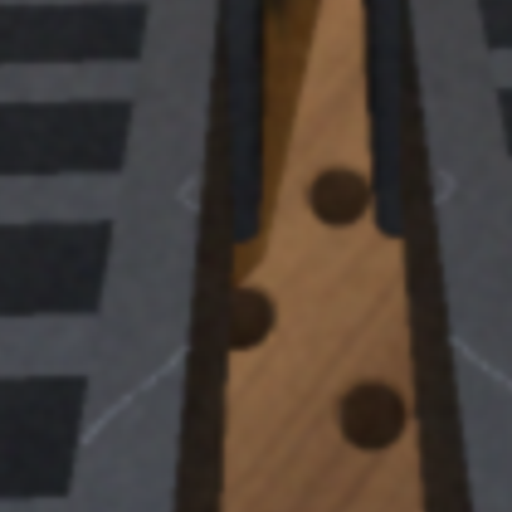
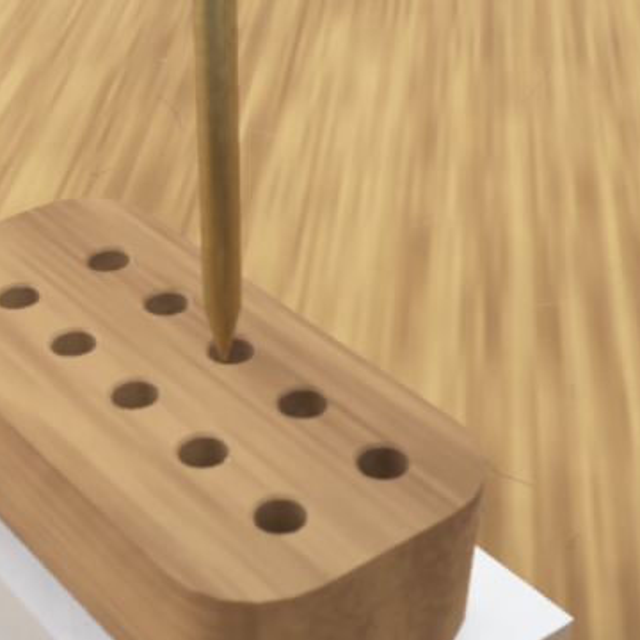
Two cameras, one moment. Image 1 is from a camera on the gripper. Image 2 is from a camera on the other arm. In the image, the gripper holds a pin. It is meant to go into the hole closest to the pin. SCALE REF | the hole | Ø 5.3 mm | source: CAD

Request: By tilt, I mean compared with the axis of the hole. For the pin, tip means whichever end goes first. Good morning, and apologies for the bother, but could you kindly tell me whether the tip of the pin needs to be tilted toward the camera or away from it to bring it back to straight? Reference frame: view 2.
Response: Away
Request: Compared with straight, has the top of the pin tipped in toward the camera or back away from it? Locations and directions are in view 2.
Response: It has tipped 8 degrees back away from the camera.
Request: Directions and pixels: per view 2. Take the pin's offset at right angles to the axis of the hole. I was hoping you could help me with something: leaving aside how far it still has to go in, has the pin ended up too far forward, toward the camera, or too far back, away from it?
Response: forward
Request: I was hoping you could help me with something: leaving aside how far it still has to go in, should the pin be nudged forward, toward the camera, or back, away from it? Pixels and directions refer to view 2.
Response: back
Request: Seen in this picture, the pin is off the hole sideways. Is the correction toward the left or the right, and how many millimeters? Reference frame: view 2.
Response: Toward the left, 3 mm
